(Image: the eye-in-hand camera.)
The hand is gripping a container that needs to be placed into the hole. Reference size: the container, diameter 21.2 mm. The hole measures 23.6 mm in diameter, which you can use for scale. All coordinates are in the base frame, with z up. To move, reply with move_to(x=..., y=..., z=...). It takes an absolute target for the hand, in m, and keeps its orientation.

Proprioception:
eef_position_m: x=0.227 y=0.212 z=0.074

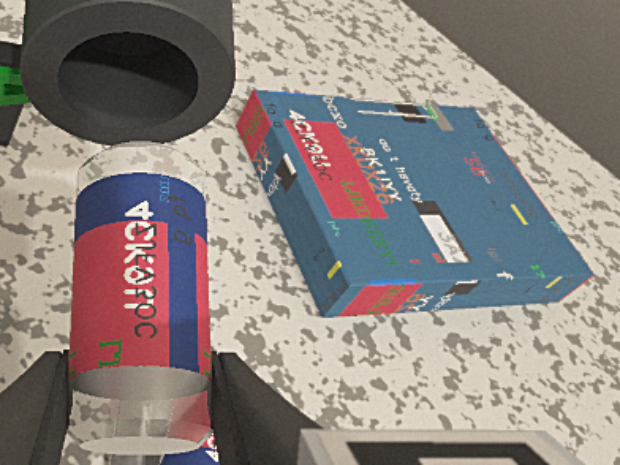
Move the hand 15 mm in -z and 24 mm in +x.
move_to(x=0.251, y=0.212, z=0.059)
